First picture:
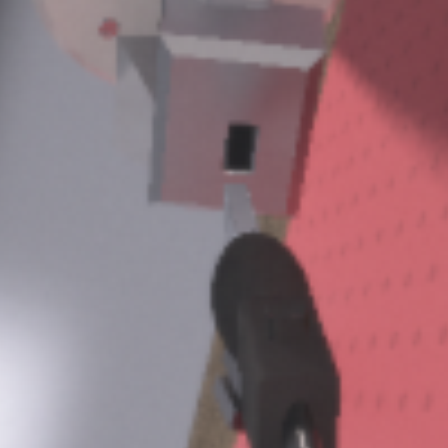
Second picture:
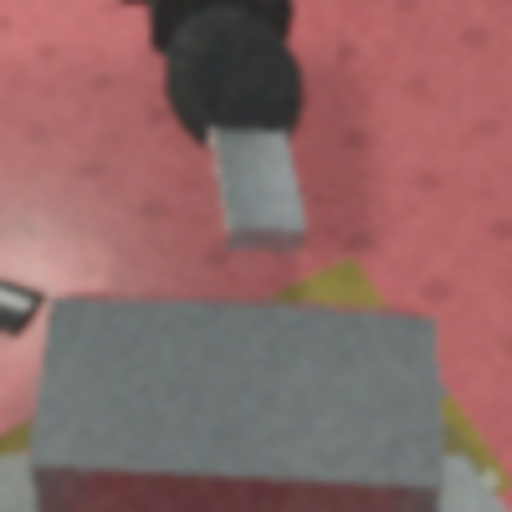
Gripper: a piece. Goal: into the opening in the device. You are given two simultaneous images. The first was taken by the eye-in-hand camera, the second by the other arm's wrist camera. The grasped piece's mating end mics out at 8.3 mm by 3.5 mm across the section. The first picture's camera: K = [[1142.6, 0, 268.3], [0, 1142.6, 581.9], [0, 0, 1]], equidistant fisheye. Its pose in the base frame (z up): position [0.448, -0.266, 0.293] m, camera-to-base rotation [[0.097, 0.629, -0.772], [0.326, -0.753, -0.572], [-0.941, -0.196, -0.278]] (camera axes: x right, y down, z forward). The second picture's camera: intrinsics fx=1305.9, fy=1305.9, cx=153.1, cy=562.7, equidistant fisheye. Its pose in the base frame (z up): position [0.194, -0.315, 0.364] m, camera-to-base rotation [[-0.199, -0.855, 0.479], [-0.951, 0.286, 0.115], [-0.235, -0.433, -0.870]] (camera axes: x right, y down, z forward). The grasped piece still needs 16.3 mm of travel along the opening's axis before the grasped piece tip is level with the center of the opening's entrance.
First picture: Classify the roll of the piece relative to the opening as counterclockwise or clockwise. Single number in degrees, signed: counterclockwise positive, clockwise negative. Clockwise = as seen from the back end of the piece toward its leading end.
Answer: 6

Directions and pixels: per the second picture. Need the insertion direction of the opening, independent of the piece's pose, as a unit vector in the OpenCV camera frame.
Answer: [-0.06, 0.91, -0.40]

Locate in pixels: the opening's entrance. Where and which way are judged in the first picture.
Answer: (240, 149)

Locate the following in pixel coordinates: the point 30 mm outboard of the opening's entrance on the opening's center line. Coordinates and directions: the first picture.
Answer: (231, 259)

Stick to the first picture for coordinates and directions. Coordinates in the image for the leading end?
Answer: (234, 206)

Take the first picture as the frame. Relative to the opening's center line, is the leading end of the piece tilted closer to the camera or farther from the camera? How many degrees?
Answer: Farther, 8°

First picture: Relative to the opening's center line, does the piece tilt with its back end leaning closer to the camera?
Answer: Yes

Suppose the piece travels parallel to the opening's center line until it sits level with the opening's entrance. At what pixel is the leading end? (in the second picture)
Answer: (261, 373)

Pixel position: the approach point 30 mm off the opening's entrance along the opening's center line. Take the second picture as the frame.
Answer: (265, 142)

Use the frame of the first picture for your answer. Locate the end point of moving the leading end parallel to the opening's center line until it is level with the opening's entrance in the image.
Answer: (239, 150)

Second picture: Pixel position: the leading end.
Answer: (265, 240)

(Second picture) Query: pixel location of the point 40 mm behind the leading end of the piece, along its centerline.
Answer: (222, 26)

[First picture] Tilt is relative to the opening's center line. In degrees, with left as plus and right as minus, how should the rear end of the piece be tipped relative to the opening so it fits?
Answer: +10°

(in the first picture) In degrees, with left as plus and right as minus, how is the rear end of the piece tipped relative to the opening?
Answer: -10°

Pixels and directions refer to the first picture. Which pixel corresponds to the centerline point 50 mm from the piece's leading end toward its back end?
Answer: (289, 403)

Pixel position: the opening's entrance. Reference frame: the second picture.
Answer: (259, 374)

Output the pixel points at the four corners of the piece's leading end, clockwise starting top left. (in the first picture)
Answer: (223, 184), (245, 182), (246, 227), (224, 229)
